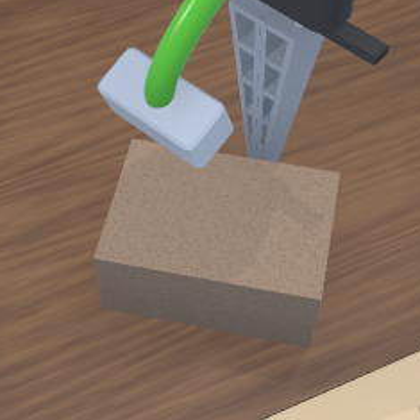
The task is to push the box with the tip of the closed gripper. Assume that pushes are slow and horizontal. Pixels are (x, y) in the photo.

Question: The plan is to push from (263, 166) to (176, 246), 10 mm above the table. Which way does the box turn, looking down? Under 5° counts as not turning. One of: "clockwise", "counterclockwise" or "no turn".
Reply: counterclockwise
